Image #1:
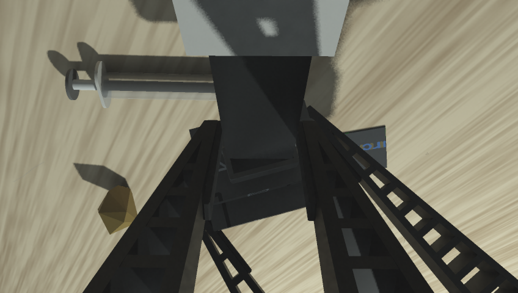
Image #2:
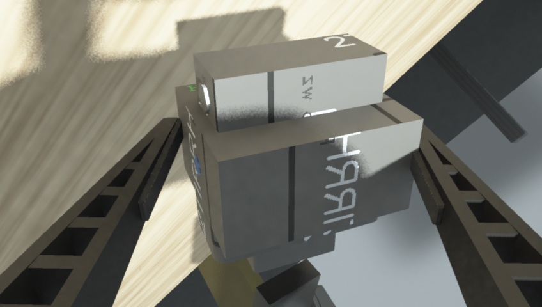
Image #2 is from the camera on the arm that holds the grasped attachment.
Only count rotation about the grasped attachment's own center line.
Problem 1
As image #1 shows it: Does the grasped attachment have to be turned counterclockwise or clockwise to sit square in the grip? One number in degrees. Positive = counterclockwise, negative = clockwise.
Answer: 23.8
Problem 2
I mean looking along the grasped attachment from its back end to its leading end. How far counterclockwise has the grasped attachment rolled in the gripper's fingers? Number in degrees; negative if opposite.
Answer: 23.8
